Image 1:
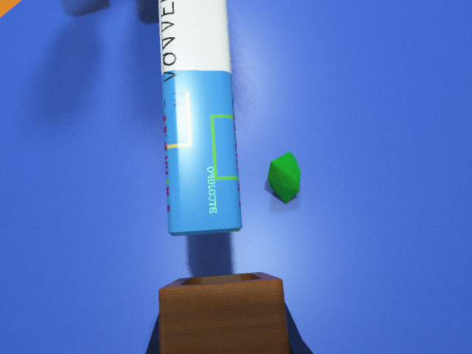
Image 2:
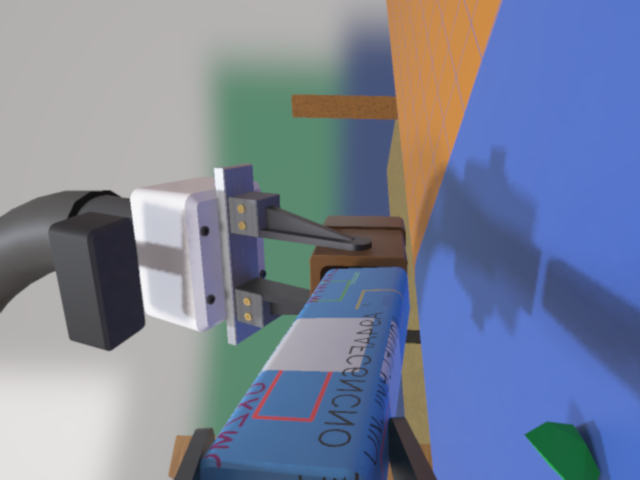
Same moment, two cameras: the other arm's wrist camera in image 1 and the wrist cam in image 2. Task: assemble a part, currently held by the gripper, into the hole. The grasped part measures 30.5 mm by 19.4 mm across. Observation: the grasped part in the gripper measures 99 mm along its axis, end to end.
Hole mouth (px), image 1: x=220, y=278
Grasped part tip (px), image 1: x=203, y=232
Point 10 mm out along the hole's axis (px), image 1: x=218, y=241
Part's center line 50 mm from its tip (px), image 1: x=194, y=71
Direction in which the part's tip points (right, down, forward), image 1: [0.07, 0.99, -0.12]
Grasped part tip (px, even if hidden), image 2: x=367, y=292
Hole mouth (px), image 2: x=357, y=289
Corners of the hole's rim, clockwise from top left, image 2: x=319, y=265, x=397, y=267, x=395, y=313, x=320, y=310
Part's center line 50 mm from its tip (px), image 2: x=340, y=362
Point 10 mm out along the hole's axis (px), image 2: x=356, y=299
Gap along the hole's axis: 0.0133 m
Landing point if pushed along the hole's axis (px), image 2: x=368, y=279
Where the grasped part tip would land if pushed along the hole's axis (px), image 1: x=205, y=278
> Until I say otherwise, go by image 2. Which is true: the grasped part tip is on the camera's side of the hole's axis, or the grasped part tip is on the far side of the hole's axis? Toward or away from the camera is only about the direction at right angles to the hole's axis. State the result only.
Camera's side
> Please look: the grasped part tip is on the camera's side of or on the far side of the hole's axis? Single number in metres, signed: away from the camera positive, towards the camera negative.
-0.0047
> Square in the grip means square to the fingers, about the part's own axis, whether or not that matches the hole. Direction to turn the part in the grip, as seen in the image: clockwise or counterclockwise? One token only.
clockwise
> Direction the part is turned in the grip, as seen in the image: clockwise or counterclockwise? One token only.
counterclockwise
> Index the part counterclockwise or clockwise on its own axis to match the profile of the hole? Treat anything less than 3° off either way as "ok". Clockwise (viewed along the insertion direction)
Clockwise
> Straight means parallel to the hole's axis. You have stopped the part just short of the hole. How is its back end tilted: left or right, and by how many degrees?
Left, 6.4°
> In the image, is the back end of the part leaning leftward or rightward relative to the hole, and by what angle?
Leftward, 6.4°
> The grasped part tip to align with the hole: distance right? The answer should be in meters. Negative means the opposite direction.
-0.0038
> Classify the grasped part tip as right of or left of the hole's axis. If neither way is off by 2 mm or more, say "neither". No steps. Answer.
Right
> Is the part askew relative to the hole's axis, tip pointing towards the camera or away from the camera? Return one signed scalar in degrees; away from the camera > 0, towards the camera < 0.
-0.6
